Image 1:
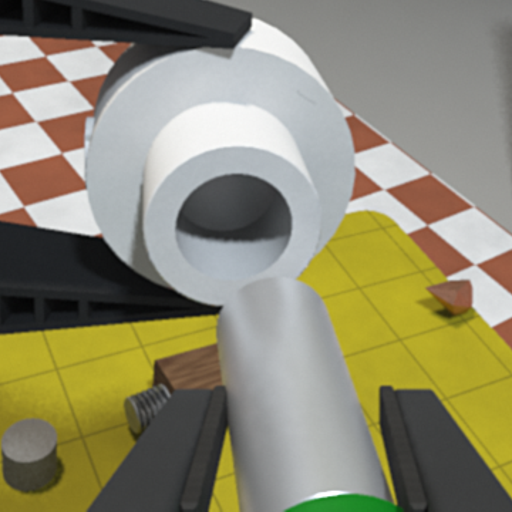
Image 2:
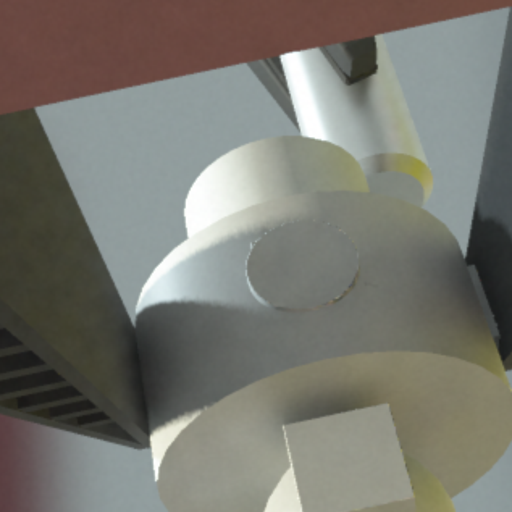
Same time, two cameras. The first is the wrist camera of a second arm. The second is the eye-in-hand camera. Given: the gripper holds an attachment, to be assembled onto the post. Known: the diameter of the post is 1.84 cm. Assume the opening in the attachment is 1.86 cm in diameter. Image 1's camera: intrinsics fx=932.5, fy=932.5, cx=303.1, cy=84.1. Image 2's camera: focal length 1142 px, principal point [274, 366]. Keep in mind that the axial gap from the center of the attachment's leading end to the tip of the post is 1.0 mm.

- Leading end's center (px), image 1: [234, 227]
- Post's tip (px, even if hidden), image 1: [271, 321]
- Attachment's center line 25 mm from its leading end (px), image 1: [221, 167]
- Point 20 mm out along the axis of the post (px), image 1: [257, 262]
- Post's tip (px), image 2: [380, 203]
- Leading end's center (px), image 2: [276, 202]
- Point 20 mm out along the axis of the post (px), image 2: [411, 301]
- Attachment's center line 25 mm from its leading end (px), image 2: [307, 331]
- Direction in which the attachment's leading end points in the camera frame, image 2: [-0.18, -0.81, 0.56]
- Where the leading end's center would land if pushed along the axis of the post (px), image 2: [274, 198]
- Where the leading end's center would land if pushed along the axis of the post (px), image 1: [234, 230]
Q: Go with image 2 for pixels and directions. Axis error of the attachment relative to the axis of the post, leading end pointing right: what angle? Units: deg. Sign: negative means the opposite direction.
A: 0
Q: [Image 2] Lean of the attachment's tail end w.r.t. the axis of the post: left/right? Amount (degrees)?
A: 0°
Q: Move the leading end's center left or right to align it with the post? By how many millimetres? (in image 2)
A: 16 mm right
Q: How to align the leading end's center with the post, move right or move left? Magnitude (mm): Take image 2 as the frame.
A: 16 mm right
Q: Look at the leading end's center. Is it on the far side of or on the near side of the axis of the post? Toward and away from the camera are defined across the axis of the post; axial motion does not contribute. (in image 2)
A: Near side
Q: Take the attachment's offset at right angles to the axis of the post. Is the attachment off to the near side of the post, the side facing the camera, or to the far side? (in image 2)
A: near
